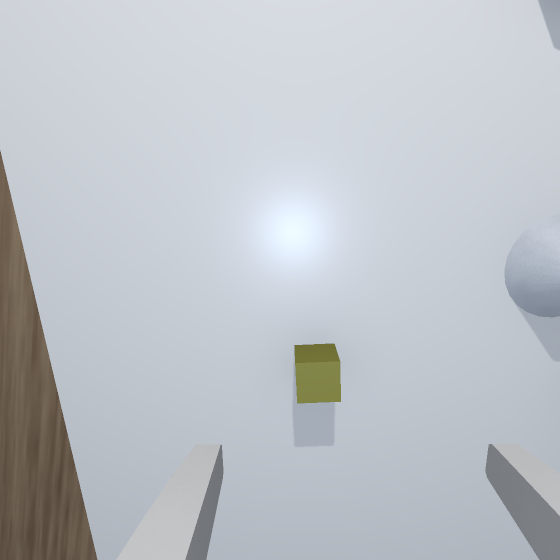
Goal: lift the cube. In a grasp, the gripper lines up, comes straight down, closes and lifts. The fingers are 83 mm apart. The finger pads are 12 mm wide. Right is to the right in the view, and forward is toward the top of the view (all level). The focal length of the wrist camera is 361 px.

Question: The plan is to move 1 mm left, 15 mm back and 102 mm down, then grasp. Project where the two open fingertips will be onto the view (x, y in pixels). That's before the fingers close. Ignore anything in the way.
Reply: (252, 360) and (390, 359)

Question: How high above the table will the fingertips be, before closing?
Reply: 22 mm

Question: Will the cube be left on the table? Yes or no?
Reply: No
